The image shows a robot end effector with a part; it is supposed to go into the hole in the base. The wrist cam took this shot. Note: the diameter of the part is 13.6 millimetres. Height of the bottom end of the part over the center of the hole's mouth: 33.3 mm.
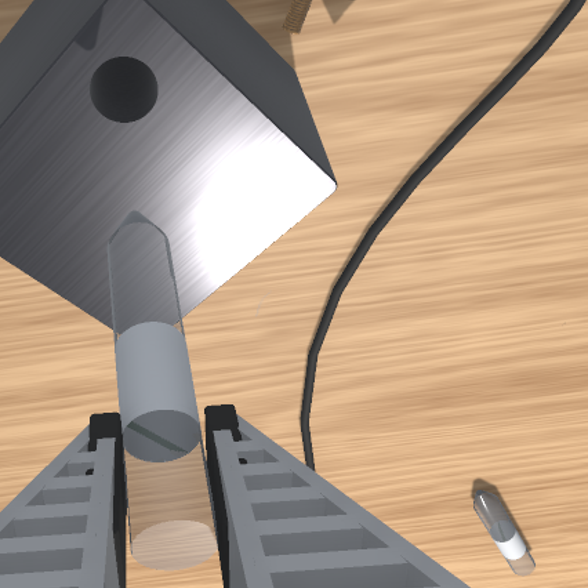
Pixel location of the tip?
(134, 217)
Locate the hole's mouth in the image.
(124, 90)
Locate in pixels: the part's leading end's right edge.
(141, 216)
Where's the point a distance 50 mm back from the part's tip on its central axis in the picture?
(153, 370)
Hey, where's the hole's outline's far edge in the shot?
(125, 122)
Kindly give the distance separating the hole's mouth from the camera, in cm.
21.1 cm
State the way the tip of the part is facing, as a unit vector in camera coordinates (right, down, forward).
[-0.09, -0.72, 0.69]
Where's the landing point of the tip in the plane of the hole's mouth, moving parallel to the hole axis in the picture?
(130, 143)
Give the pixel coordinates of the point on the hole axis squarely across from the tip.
(126, 161)
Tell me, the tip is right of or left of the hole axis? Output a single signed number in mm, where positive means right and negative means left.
1.1
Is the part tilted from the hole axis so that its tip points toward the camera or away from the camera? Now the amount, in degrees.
0°
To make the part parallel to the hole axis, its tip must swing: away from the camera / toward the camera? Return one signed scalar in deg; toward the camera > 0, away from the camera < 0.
0
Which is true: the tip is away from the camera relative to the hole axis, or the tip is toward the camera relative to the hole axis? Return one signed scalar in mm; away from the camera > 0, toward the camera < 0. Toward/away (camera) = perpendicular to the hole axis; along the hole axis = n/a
13.9
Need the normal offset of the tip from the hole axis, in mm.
14.0 mm
